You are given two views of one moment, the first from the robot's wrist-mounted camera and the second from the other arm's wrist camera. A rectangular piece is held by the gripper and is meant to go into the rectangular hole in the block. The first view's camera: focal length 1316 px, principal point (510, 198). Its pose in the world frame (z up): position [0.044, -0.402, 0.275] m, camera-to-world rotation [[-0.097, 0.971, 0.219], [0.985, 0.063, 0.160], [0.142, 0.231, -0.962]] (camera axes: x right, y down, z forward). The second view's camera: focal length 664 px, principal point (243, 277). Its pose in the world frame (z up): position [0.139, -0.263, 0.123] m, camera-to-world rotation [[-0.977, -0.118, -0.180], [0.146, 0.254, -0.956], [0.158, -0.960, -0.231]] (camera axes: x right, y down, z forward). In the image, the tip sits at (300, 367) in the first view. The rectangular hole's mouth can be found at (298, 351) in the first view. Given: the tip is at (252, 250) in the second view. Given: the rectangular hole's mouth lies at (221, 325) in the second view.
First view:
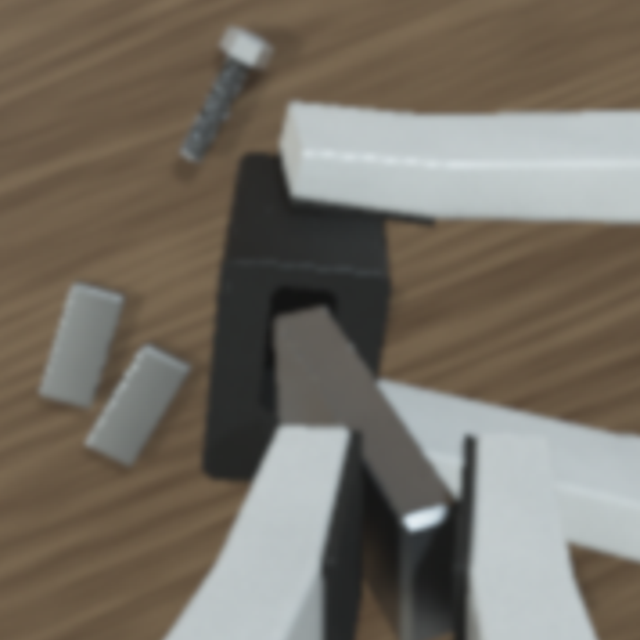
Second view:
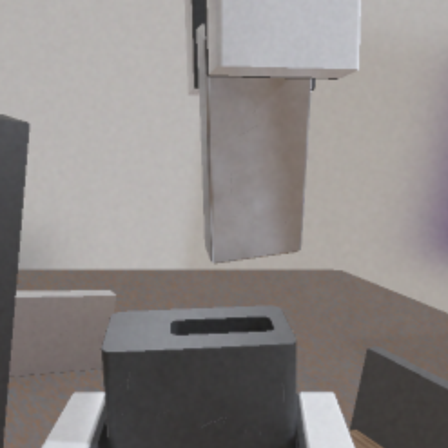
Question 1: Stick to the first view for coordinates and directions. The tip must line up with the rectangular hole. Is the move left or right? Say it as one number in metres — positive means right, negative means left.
-0.0005

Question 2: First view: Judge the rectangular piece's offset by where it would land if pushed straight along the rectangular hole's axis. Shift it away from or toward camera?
Away

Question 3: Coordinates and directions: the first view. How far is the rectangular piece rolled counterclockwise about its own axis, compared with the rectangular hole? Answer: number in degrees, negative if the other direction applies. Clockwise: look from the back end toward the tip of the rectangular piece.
9

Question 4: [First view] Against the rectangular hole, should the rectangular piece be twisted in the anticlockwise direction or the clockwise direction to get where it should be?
clockwise

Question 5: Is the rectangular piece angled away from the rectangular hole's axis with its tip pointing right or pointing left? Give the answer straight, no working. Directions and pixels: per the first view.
Left

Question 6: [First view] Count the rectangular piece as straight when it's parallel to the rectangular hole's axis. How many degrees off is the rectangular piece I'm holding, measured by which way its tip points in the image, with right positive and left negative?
-20°

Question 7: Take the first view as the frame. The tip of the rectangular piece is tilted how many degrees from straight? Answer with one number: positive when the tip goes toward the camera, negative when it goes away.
+3°

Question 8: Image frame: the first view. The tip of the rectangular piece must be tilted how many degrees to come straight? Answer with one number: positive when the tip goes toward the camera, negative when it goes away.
-3°

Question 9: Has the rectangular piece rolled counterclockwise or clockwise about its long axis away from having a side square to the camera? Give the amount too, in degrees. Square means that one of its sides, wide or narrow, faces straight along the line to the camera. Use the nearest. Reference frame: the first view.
Clockwise, 24°

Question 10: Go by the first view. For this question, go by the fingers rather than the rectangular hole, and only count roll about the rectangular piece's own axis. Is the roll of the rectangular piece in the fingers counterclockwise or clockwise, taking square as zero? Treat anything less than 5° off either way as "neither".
neither
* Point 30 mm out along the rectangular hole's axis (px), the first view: (292, 463)
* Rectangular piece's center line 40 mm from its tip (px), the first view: (410, 545)
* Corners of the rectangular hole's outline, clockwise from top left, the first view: (271, 284), (339, 291), (323, 415), (258, 410)
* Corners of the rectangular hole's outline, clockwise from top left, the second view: (170, 320), (269, 315), (275, 331), (170, 335)
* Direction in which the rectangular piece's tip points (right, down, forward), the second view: [0.00, 0.82, 0.58]
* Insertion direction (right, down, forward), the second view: [0.01, 0.97, 0.26]
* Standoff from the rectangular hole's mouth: 0.0166 m
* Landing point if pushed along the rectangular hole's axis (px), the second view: (253, 324)
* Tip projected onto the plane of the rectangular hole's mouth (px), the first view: (303, 312)
